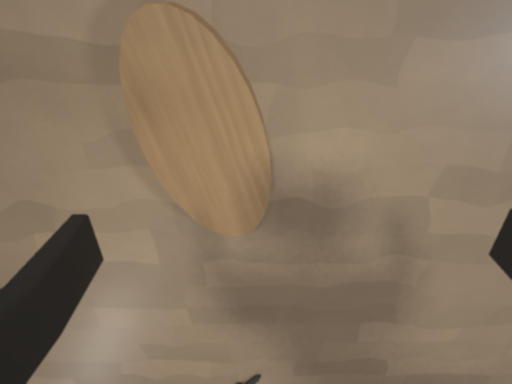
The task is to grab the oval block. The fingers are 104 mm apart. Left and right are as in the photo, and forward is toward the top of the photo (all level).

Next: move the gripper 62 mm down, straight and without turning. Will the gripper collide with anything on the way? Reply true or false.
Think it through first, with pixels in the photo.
Path of the gripper's tip: (297, 235) to (280, 141)
Height above the table: 97 mm to 35 mm
Nothing is in the way.
Answer: false
